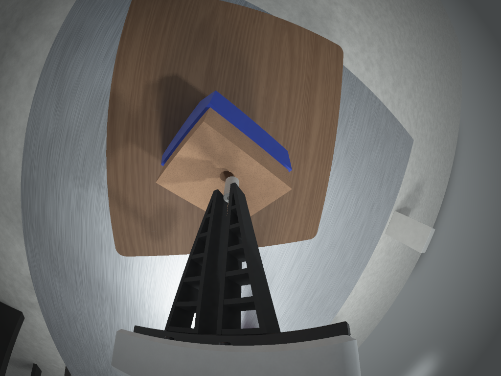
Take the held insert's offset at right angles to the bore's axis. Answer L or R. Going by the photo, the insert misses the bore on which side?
R

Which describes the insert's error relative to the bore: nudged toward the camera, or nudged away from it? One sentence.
It's nudged toward the camera.

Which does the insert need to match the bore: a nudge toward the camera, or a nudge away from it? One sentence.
It needs a nudge away from the camera.

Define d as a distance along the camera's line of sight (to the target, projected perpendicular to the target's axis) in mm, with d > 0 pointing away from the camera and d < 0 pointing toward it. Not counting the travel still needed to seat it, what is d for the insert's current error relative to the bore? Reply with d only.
-6.1
